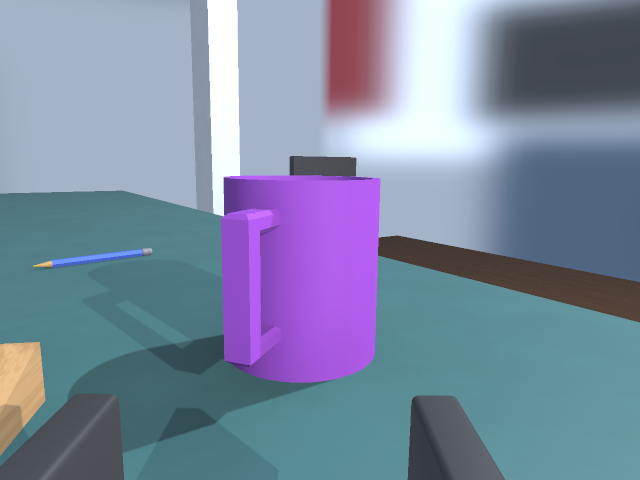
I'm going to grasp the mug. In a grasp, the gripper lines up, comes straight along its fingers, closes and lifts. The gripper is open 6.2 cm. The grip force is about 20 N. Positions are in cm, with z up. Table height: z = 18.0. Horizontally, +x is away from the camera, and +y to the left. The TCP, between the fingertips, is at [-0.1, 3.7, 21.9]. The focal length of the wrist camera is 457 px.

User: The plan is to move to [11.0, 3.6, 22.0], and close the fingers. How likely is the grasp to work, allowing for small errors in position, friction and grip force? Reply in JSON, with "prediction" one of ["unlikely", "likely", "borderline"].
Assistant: {"prediction": "likely"}
